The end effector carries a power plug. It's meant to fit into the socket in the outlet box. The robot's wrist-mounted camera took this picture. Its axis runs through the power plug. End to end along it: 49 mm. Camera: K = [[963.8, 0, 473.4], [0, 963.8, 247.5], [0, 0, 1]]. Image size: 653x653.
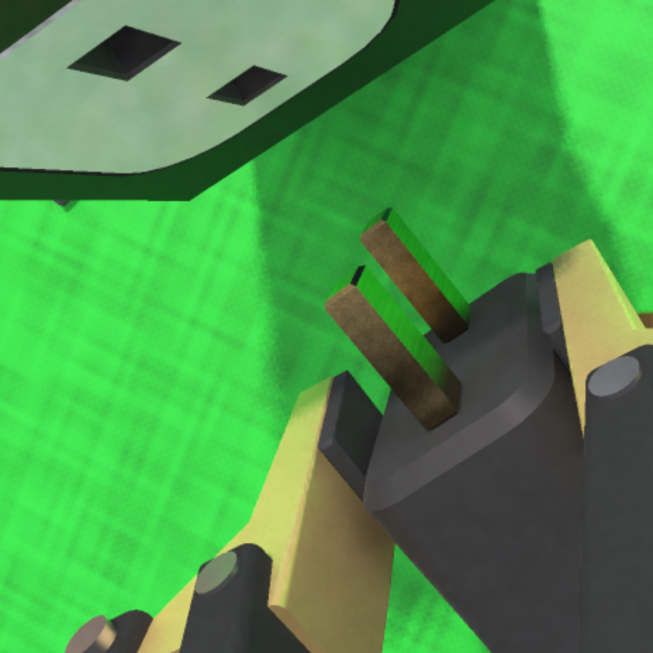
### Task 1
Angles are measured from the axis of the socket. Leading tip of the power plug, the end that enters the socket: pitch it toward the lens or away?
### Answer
Away
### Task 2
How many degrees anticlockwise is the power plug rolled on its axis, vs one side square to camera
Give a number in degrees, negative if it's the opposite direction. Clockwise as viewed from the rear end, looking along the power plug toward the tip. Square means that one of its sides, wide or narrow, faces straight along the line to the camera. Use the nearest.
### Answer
19
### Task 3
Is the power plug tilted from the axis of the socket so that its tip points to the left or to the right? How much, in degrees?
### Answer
Left, 10°
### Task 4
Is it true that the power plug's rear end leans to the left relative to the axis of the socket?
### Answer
No
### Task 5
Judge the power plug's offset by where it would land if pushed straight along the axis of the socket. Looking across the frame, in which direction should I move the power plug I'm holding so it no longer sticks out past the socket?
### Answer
To the left.
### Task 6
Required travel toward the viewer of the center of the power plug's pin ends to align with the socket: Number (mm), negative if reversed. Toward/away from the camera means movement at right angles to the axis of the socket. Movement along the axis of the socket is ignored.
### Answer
19.2
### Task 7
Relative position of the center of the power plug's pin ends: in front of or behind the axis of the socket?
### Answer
Behind
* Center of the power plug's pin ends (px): [360, 248]
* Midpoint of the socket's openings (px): [194, 72]
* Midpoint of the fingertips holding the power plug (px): [473, 368]
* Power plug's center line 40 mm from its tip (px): [566, 504]
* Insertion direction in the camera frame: [-0.50, -0.87, 0.07]
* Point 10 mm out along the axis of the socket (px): [246, 165]
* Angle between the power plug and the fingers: 83°
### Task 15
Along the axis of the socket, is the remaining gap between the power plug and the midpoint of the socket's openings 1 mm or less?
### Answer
No
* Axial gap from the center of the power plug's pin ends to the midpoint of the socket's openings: 19.3 mm
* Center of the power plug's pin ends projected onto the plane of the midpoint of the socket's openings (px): [276, 101]
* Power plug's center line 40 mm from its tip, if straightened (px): [539, 568]
